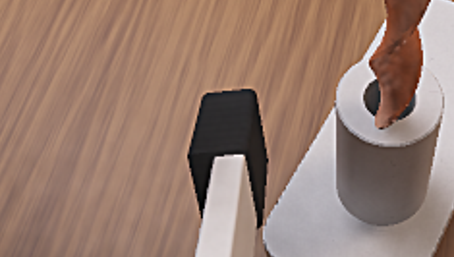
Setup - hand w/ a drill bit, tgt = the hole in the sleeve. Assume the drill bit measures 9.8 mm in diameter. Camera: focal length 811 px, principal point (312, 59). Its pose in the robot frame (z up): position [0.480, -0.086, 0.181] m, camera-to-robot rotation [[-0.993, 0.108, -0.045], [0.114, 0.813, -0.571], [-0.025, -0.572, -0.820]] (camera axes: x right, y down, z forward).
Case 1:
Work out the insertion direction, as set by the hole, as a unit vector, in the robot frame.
[0.00, 0.00, -1.00]
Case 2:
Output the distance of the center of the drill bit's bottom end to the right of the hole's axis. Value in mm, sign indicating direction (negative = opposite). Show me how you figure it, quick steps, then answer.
Leading end at (390, 110), hole at (389, 98)
Gap along the axis ≈ 0.1 mm
Pushed straight in, it lands at (390, 110)
Its miss has a component of 1.8 px to the right
Scale that way ≈ 5.11 px/mm
Offset = 1.8 / 5.11 = 0.4 mm
Answer: 0.4
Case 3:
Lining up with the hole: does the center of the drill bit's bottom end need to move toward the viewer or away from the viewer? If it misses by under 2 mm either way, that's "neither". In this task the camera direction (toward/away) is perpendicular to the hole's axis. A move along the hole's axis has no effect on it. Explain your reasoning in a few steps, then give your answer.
Leading end at (390, 110), hole at (389, 98)
Gap along the axis ≈ 0.1 mm
Pushed straight in, it lands at (390, 110)
Its miss has a component of 12.6 px toward the viewer
Scale that way ≈ 4.32 px/mm
Offset = 12.6 / 4.32 = 2.9 mm
Answer: Away
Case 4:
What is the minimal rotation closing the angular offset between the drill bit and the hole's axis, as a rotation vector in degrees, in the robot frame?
[0, 0, 0]
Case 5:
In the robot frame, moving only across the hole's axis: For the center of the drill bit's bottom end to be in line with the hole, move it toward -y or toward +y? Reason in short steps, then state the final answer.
Move to the right ≈ -0.4 mm, along [-0.97, 0.25, 0.00]
Move away from the viewer ≈ 2.9 mm, along [-0.25, -0.97, 0.00]
y: -0.4 × 0.25 + 2.9 × -0.97 = -2.9 mm
Answer: -y
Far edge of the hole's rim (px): (392, 76)
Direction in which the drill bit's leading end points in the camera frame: [0.03, 0.57, 0.82]
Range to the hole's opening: 16.1 cm
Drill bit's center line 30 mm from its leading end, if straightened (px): (400, 15)
